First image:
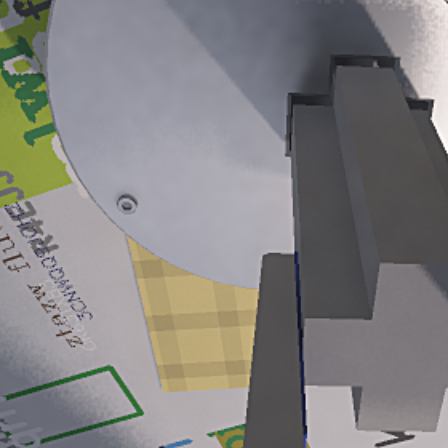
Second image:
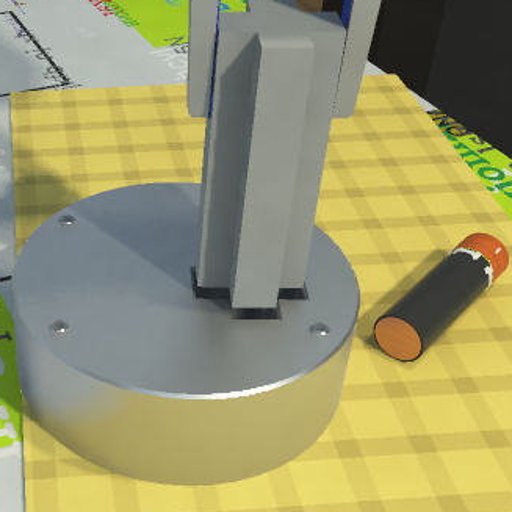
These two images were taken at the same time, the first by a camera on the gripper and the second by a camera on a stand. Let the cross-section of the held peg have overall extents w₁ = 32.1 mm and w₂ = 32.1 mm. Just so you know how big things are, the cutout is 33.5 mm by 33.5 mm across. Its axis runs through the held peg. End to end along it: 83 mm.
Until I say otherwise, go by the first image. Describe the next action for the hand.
It's lined up and straight, so push it straight in.
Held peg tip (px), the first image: (357, 133)
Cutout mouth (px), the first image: (358, 128)
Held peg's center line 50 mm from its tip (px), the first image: (383, 239)
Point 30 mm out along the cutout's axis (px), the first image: (371, 183)
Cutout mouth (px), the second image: (248, 282)
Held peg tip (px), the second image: (247, 274)
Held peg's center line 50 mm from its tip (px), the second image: (265, 133)
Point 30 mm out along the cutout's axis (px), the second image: (258, 203)
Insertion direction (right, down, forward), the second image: [0.01, 0.80, 0.60]
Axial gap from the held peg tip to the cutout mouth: 3.2 mm
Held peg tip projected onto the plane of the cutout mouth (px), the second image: (246, 282)
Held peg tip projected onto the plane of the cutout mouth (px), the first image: (356, 128)
